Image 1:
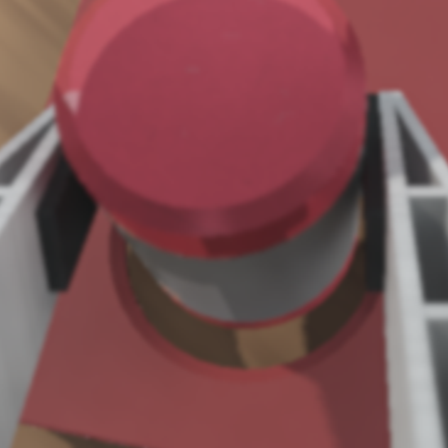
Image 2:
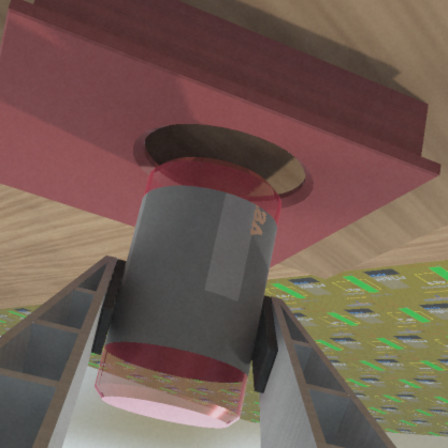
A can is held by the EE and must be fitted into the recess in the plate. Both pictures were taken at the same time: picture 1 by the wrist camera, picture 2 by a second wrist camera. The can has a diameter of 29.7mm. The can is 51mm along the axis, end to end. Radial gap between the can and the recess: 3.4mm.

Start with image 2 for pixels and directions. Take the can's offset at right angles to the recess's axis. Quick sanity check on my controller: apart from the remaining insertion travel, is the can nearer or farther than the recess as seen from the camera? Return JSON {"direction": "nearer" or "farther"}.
{"direction": "farther"}
